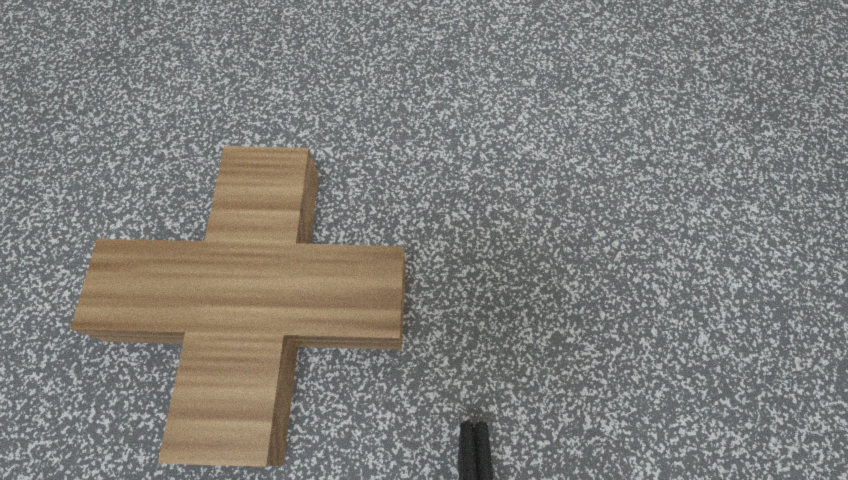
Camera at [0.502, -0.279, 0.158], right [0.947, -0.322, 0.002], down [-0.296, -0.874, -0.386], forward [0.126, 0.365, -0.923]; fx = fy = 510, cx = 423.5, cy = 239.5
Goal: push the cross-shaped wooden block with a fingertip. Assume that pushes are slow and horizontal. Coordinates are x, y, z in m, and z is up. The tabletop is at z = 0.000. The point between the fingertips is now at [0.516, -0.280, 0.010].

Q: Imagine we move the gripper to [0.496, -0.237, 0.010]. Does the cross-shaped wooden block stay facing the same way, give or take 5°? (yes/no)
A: no

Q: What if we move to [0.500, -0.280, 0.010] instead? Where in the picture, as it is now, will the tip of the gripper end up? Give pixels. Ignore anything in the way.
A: [417, 458]
